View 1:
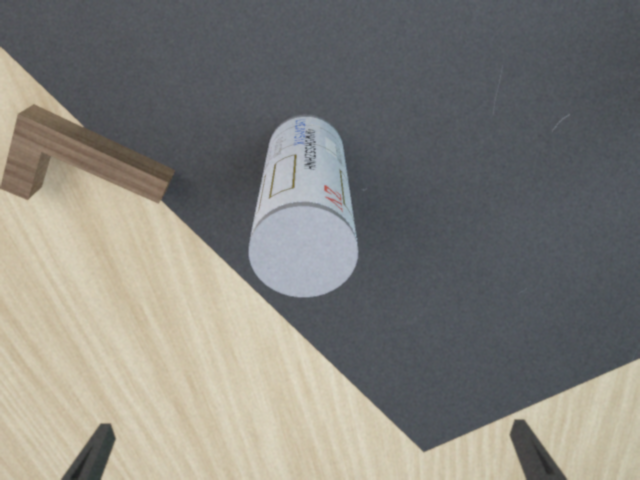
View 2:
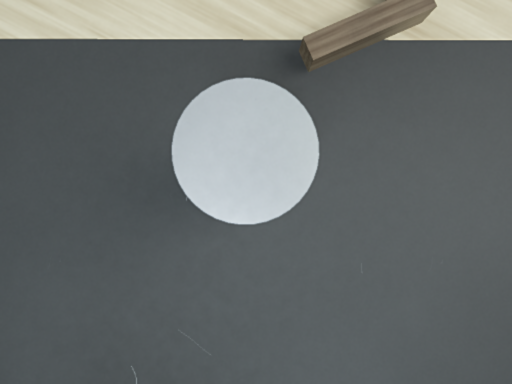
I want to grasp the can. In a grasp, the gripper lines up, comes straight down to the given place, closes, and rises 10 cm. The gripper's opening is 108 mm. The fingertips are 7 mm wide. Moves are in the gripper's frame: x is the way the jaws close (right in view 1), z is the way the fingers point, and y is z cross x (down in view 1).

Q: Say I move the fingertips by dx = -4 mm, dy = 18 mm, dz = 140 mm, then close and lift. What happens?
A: It's held firmly, and lifts cleanly.

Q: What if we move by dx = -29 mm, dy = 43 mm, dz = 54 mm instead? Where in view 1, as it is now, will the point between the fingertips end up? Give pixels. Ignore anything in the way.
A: (243, 382)

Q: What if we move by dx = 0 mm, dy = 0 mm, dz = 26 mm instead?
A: (313, 358)

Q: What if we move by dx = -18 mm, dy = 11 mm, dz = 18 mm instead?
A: (255, 401)

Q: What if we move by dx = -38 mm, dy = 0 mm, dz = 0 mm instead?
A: (172, 430)
